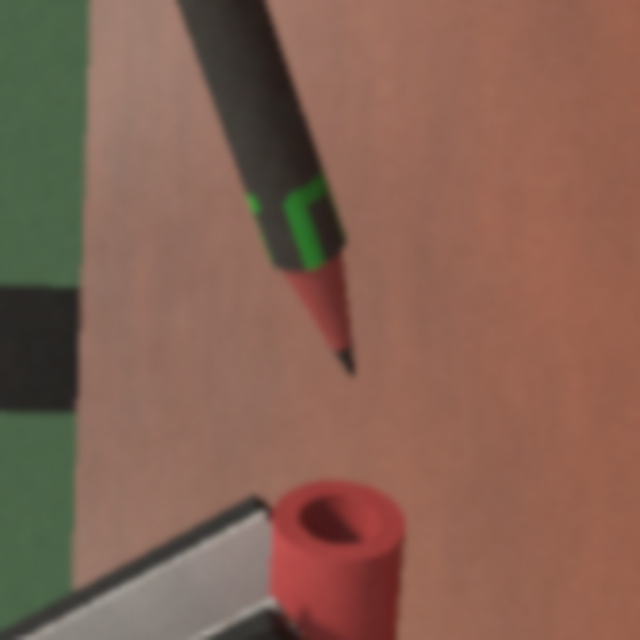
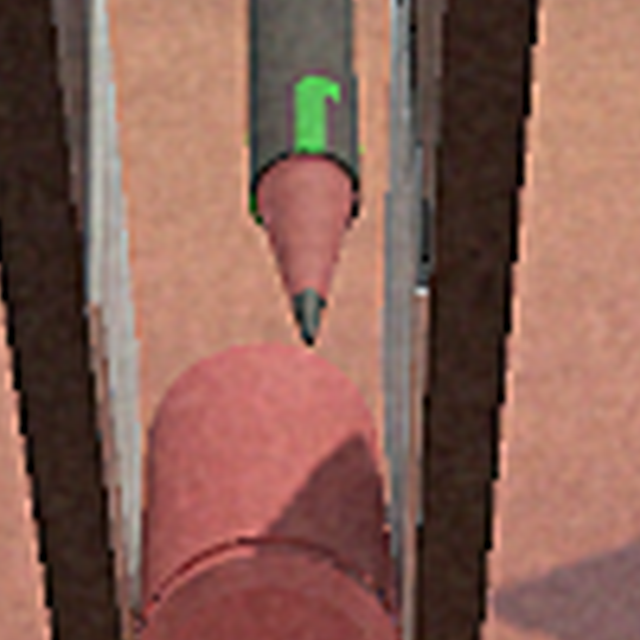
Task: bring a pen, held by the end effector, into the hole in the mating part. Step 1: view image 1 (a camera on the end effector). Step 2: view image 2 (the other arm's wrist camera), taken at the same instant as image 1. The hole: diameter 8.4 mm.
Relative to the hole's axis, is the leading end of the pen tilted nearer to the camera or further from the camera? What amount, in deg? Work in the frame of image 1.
Further, 4°
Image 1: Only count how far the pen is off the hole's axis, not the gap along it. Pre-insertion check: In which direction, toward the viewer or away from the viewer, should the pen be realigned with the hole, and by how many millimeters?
Away from the viewer, 3.1 mm
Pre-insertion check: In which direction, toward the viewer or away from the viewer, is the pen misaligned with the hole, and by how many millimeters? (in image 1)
Toward the viewer, 3.1 mm
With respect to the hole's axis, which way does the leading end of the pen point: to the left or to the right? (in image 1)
Right
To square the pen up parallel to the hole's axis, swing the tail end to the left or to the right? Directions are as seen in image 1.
Right
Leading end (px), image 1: (352, 373)
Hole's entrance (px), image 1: (339, 519)
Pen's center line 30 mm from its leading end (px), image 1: (260, 113)
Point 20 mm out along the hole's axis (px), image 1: (349, 354)
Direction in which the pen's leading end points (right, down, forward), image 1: [0.33, 0.84, 0.43]
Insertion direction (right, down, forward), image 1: [0.01, 0.89, 0.45]
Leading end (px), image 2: (308, 340)
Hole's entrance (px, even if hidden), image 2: (262, 456)
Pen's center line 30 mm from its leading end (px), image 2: (301, 66)
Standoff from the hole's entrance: 19.8 mm
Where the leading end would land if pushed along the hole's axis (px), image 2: (316, 453)
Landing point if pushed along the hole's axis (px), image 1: (341, 538)
